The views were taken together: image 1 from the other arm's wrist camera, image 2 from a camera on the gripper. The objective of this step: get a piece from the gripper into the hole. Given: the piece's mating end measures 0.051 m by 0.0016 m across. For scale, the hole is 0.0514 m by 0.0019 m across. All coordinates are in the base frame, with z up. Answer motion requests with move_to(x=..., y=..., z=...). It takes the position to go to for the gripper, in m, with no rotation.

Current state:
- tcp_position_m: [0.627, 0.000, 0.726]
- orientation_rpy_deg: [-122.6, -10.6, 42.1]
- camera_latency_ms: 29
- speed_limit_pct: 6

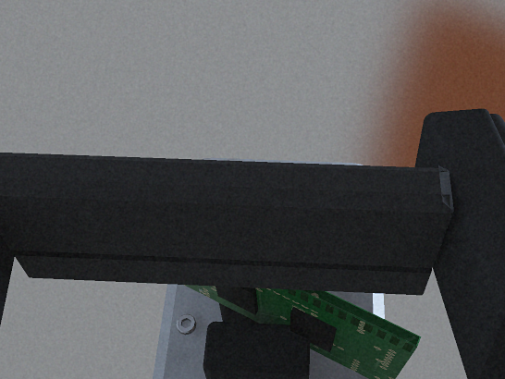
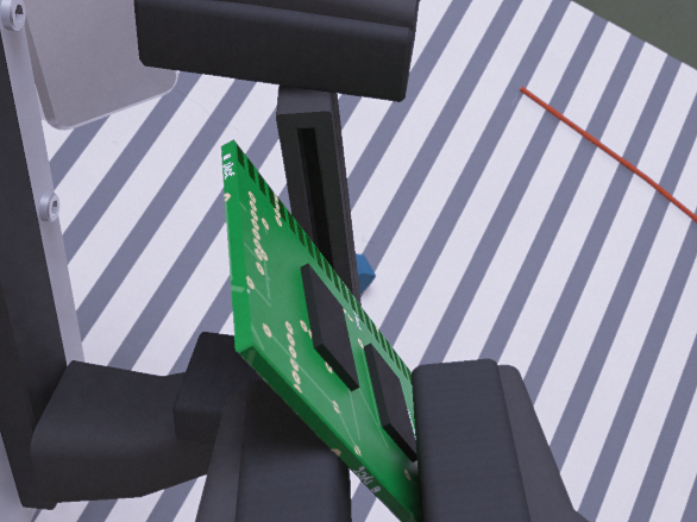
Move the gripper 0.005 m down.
move_to(x=0.627, y=0.000, z=0.721)
